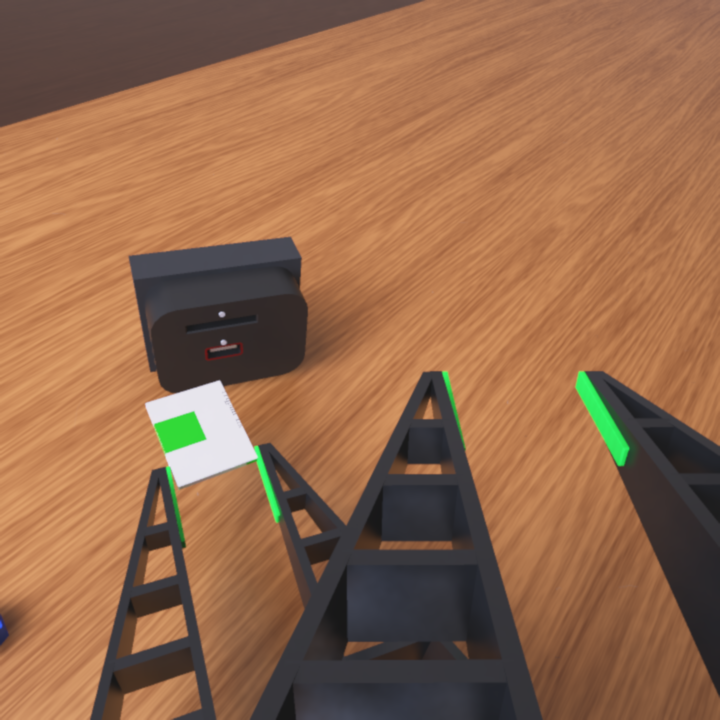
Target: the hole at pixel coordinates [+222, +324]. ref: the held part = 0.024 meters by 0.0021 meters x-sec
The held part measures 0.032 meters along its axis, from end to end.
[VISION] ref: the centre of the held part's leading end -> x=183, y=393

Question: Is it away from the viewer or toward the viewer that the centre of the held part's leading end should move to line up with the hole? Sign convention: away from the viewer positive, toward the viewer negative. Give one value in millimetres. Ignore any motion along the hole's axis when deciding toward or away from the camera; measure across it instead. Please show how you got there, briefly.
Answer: Leading end at x=183, y=393, hole at x=222, y=324
Gap along the axis ≈ 27.7 mm
Pushed straight in, it lands at x=169, y=335
Its miss has a component of 2.2 px toward the viewer
Scale that way ≈ 2.1 px/mm
Offset = 2.2 / 2.1 = 1.0 mm
So: +1.0

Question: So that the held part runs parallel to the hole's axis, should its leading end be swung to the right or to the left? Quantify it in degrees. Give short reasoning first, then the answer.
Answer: Leading end at x=183, y=393
30 mm back along its center line: x=216, y=468
If it were straight, that would be at x=202, y=468
The difference has a component of 14.0 px to the right
At about 3.57 px/mm, that's 14.0 / 3.57 = 3.9 mm
Its rear end leans asin(3.9 / 30) = 7° that way, so its leading end points to the left
So: right, 7°

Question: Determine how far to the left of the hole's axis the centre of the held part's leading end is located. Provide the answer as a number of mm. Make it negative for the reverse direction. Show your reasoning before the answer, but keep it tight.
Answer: Leading end at x=183, y=393, hole at x=222, y=324
Gap along the axis ≈ 27.7 mm
Pushed straight in, it lands at x=169, y=335
Its miss has a component of 54.2 px to the left
Scale that way ≈ 2.92 px/mm
Offset = 54.2 / 2.92 = 18.6 mm
So: +18.6

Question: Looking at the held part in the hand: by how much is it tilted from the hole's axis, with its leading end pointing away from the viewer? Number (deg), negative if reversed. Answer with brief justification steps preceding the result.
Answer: If it were straight, the held part would be seen about 48° from end-on
It's seen about 53° from end-on
Its rear end leans 53 - 48 = 5° away from the viewer, so its leading end points toward the viewer
So: -5

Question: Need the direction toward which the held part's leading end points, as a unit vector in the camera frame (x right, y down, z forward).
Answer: [-0.48, -0.71, 0.52]

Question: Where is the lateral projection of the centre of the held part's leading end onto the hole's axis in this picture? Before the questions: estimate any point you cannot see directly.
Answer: x=240, y=379

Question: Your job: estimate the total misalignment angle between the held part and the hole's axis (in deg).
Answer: 9°
